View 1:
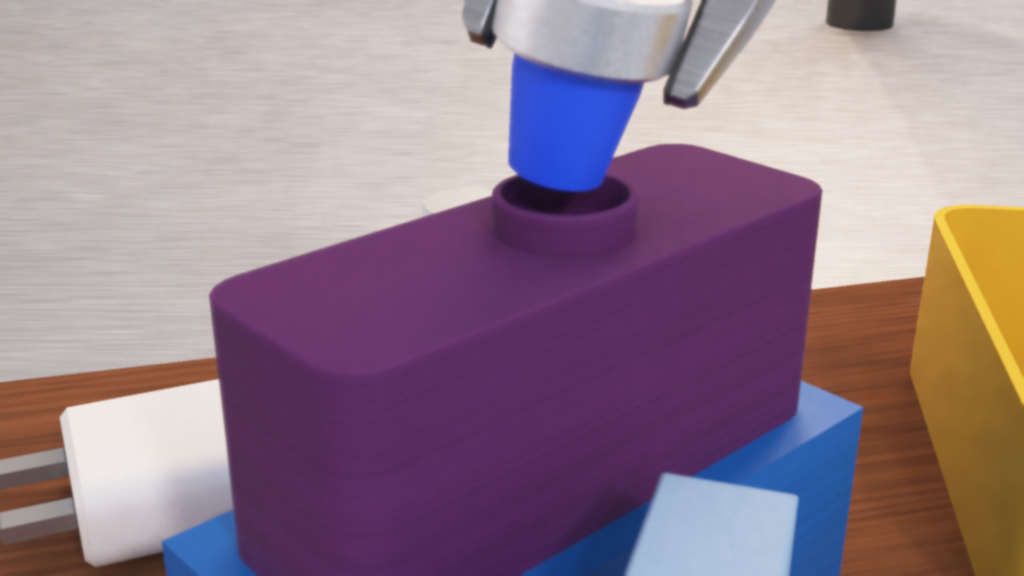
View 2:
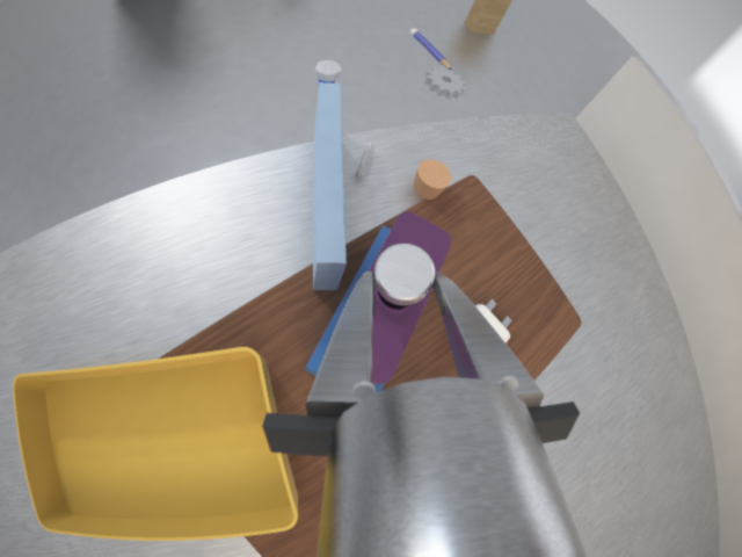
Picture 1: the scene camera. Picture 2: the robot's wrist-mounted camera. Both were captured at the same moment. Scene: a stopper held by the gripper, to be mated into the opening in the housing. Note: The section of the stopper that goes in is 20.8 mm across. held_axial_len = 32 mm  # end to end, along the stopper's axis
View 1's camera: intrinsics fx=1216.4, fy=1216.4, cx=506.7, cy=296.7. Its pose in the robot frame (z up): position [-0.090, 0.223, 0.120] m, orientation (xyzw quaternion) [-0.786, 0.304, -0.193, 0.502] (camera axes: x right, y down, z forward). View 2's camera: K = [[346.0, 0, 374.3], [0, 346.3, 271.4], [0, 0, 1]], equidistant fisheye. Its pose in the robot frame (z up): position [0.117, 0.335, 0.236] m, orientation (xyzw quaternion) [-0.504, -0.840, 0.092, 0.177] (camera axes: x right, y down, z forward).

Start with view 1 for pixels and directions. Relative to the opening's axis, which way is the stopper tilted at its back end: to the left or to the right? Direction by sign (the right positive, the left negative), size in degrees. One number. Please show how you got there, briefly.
Tip at [555, 169]
20 mm back along its center line: [582, 52]
If it were straight, that would be at [557, 47]
The difference has a component of 25.5 px to the right
At about 6.44 px/mm, that's 25.5 / 6.44 = 4.0 mm
Its back end leans asin(4.0 / 20) = 12° that way, so its tip points to the left
Answer: 12
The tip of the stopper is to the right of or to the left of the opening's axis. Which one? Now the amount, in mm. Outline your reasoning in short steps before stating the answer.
Tip at [555, 169], opening at [565, 191]
Gap along the axis ≈ 3.7 mm
Pushed straight in, it lands at [555, 191]
Its miss has a component of 10.2 px to the left
Scale that way ≈ 6.11 px/mm
Offset = 10.2 / 6.11 = 1.7 mm
Answer: 1.7 mm left
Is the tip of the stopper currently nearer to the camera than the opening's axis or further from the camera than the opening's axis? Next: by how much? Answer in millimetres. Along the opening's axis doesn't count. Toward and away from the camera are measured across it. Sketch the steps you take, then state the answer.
View 1: tip at [555, 169], opening at [565, 191]
View 2: tip at [400, 289], opening at [396, 291]
Let g be the gap along the axis, d the offset away from view 1's camera, and s the offset to the right in view 1
s ≈ -1.7 mm
In view 1 it looks 3.5 mm out along the axis: 0.94 g + 0.34 d = 3.5
In view 2 it looks 0.9 mm across the axis (right is positive): 0.88 d - 0.48 s = 0.9
Solving: g = 3.7 mm, d = 0.1 mm
Answer: 0.1 mm further
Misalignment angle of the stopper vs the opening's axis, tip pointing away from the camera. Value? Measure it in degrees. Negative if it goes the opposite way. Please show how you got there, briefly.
If it were straight, the stopper would be seen about 71° from end-on
It's seen about 68° from end-on
Its back end leans 71 - 68 = 3° nearer to the camera, so its tip points further from the camera
Answer: 3
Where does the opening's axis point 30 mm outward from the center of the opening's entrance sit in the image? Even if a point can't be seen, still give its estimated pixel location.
[568, 7]
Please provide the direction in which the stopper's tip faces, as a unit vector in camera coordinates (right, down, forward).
[-0.19, 0.86, 0.47]
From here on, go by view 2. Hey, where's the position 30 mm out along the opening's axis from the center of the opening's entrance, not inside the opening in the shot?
[411, 274]
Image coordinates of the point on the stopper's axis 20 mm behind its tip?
[403, 278]
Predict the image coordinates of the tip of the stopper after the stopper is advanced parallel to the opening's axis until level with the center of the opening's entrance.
[398, 291]
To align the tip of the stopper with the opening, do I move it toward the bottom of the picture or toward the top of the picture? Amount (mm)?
0.4 mm down
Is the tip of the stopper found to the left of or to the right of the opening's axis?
Right
